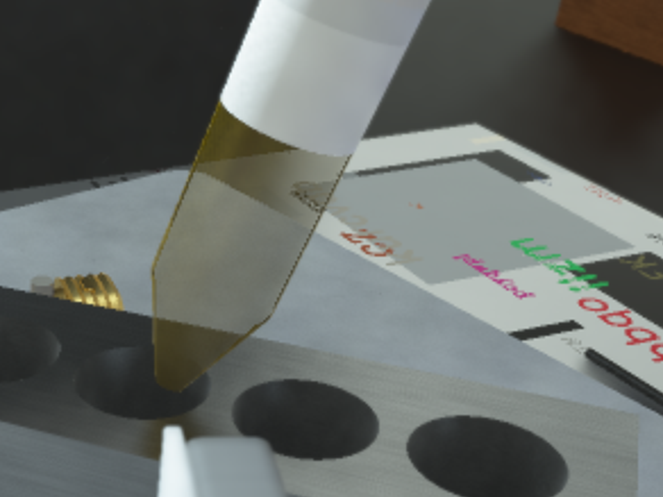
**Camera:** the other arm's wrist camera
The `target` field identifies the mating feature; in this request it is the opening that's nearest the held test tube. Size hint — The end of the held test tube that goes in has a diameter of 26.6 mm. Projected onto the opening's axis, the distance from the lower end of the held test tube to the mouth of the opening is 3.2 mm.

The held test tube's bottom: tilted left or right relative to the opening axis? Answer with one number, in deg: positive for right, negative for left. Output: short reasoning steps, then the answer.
Bottom at x=169, y=382
50 mm back along its center line: x=265, y=172
If it were straight, that would be at x=186, y=159
The difference has a component of 80.8 px right
At about 5.32 px/mm, that's 80.8 / 5.32 = 15.2 mm
Its back end leans asin(15.2 / 50) = 18° that way, so its bottom points left
Final answer: -18
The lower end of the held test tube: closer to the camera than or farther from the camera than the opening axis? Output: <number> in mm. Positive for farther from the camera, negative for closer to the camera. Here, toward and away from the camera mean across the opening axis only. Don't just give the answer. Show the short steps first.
Bottom at x=169, y=382, opening at x=141, y=381
Gap along the axis ≈ 3.2 mm
Pushed straight in, it lands at x=168, y=395
Its miss has a component of 12.2 px closer to the camera
Scale that way ≈ 2.43 px/mm
Offset = 12.2 / 2.43 = 5.0 mm
Final answer: -5.0
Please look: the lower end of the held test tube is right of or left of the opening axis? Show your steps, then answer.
Bottom at x=169, y=382, opening at x=141, y=381
Gap along the axis ≈ 3.2 mm
Pushed straight in, it lands at x=168, y=395
Its miss has a component of 27.6 px right
Scale that way ≈ 4.58 px/mm
Offset = 27.6 / 4.58 = 6.0 mm
Final answer: Right
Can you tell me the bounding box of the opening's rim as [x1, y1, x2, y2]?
[73, 346, 210, 419]
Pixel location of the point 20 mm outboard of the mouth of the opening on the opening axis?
x=146, y=301
